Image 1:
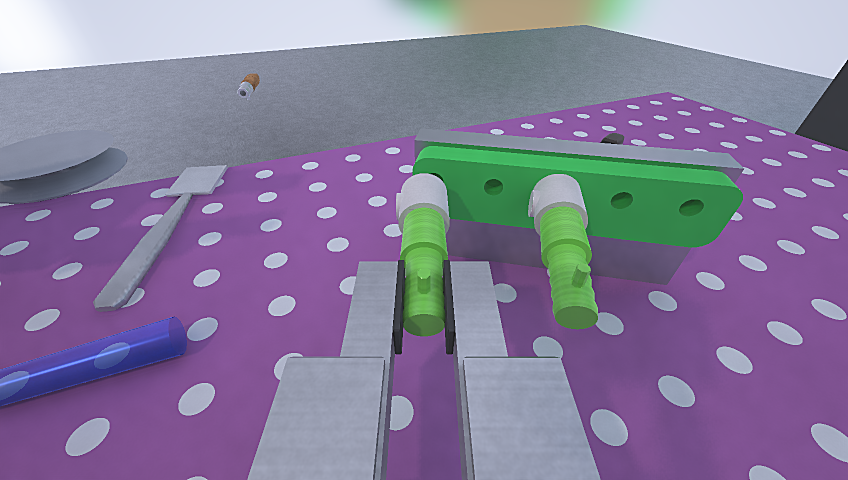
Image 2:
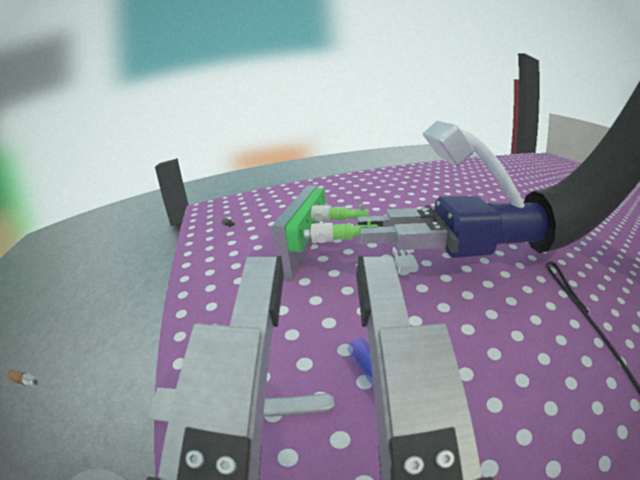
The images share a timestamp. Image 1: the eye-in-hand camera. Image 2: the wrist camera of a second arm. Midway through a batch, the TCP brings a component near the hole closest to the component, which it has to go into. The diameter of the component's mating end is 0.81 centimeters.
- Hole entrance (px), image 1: (434, 181)

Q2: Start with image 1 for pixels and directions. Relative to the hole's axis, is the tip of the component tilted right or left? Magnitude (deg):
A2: Left, 11°

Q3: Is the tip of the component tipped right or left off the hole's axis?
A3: Left
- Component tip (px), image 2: (304, 233)
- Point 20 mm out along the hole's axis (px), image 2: (319, 233)
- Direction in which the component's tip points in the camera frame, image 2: [-1.00, 0.05, 0.06]
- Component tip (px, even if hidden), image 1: (423, 184)
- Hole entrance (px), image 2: (300, 233)
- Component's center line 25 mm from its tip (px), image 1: (423, 218)
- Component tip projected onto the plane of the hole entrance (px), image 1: (426, 177)
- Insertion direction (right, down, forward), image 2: [-0.97, -0.04, 0.24]
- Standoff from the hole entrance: 6.0 mm
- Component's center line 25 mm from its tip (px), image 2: (329, 232)
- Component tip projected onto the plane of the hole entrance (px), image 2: (299, 233)

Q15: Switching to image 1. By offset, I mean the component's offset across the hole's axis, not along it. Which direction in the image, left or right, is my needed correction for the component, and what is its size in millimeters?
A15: Right, 3.8 mm

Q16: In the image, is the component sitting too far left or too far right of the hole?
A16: Left
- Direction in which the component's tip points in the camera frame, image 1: [0.00, -0.65, 0.76]
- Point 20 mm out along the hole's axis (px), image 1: (425, 205)

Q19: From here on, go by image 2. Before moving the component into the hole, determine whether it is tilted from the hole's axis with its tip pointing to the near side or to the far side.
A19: Near side

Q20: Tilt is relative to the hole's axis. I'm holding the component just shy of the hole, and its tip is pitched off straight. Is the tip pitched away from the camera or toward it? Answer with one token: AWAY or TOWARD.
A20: TOWARD
